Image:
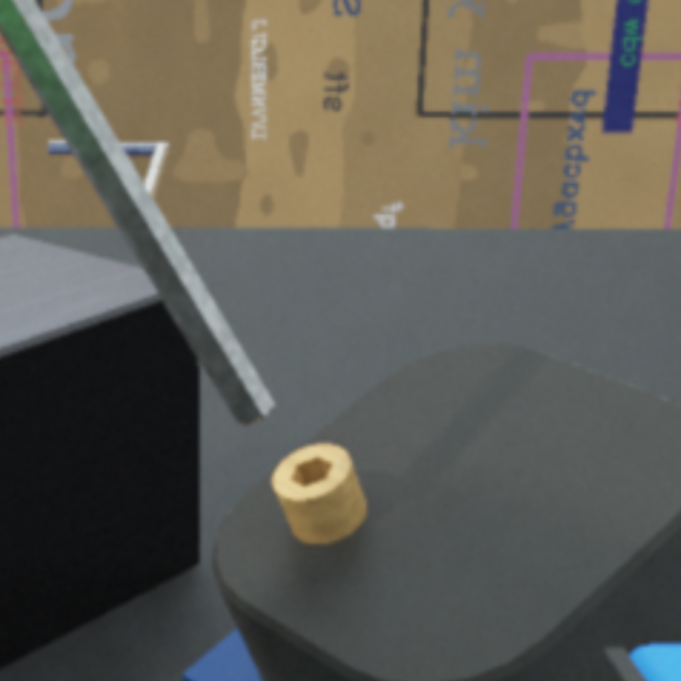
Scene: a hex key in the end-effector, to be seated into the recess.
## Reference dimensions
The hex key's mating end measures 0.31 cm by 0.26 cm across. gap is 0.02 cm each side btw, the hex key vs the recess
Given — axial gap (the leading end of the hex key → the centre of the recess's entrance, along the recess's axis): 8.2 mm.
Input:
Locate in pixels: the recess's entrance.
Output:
(311, 471)

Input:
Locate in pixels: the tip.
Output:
(256, 415)

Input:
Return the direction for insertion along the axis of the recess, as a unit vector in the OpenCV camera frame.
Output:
[0.32, 0.68, 0.66]

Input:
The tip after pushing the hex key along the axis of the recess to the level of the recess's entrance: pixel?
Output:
(291, 499)

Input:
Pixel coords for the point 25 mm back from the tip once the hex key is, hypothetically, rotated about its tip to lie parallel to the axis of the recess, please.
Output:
(128, 99)

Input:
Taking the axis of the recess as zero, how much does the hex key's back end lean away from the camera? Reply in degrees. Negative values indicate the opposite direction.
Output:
+14

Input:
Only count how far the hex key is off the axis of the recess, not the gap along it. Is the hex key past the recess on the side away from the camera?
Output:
No

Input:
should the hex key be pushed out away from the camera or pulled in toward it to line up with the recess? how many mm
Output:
pushed out away from the camera, 2.2 mm

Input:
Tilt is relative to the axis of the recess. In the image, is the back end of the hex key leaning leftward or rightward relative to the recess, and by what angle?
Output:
Leftward, 9°

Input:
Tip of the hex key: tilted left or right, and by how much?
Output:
Right by 9°

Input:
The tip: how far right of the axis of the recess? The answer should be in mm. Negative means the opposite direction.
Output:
-2.2
